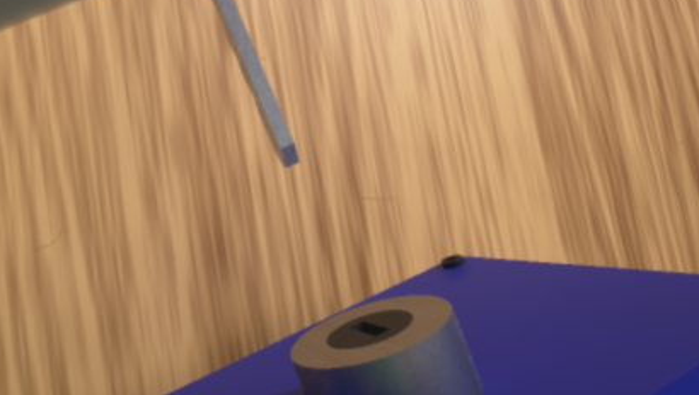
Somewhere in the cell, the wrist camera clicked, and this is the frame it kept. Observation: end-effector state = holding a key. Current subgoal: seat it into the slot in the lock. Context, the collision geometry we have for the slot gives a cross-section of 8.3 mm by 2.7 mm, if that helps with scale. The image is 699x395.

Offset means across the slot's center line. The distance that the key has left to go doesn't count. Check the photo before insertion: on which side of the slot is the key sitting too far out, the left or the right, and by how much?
The left, 2.5 mm
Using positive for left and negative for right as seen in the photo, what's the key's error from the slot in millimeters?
+2.5 mm
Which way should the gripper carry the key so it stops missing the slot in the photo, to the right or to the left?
It should carry it to the right.
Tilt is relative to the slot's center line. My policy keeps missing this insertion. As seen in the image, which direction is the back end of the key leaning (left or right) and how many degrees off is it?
Left, 2.9 degrees
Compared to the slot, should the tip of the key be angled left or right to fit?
Left.
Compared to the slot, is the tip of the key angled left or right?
Right.
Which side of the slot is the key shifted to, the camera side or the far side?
The camera side, 5.1 mm.
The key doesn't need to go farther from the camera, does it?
Yes, it does.
